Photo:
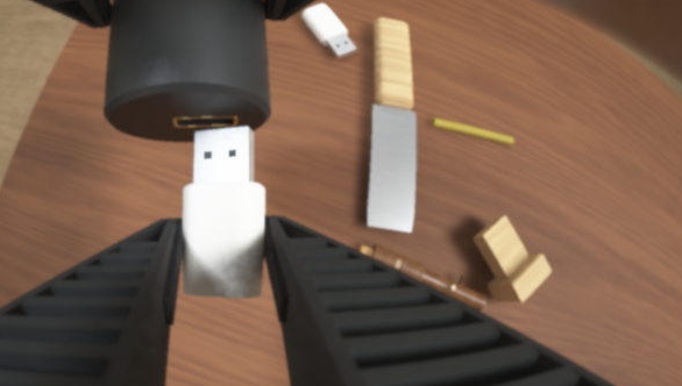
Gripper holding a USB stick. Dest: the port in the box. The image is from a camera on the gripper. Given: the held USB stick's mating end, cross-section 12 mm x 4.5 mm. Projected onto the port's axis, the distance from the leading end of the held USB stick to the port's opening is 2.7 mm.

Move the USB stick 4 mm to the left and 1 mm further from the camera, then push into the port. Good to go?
Not yet. Turn the USB stick 20° clockwise, as seen from its rear end. Then make that move, and slide it straight in.
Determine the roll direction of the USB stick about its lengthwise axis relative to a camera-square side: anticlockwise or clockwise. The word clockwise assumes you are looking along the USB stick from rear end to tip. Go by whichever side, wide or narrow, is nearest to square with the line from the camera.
anticlockwise
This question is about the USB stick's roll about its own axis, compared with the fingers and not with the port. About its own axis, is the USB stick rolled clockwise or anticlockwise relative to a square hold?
anticlockwise
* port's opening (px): [205, 121]
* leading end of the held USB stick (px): [224, 131]
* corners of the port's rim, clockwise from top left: [176, 119], [234, 117], [233, 125], [178, 126]
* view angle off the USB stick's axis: 73°
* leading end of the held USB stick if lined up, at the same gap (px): [205, 133]
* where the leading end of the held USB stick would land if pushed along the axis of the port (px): [223, 119]
